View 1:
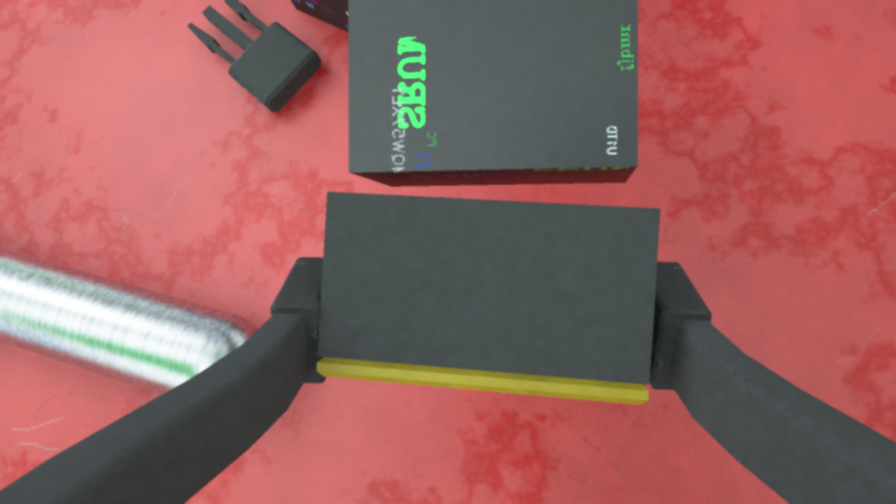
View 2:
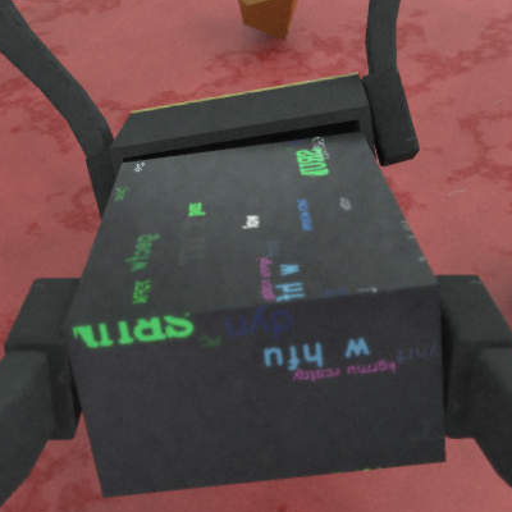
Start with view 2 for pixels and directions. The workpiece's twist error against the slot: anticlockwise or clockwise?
The twist error is clockwise.
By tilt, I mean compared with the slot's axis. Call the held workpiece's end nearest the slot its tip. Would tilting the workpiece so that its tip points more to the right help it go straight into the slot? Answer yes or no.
yes
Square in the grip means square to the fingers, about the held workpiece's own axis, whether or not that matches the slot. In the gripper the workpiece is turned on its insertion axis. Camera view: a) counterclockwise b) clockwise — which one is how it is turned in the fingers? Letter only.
a
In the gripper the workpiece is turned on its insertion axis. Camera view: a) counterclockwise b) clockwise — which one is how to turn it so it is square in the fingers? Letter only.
b
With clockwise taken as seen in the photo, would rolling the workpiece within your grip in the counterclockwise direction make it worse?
Yes
